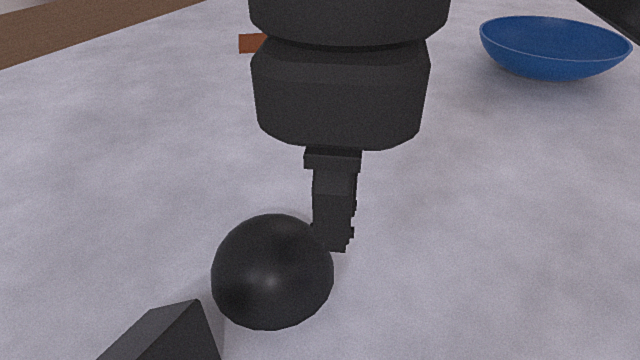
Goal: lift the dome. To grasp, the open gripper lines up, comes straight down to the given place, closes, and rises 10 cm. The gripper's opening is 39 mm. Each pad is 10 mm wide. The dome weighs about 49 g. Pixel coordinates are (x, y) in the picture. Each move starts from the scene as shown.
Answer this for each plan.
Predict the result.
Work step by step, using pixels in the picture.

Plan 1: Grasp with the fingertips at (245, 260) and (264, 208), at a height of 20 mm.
Way in: a finger hits the dome at (251, 246).
Answer: A finger hits the dome on the way in.

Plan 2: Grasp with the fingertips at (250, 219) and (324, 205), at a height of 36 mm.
Way in: clear.
Between the pads: nothing. They close 2 mm short of it.
Answer: The fingers miss it, and close on air.
